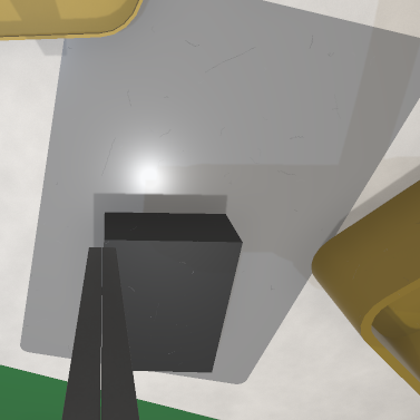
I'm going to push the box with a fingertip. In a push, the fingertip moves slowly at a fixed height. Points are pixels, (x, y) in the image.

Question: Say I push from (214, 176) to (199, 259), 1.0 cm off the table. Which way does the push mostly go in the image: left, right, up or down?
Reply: down

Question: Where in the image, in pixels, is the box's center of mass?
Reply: (160, 296)

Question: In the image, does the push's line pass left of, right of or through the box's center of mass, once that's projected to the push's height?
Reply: Right of it

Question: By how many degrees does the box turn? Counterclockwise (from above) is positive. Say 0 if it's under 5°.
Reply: -12
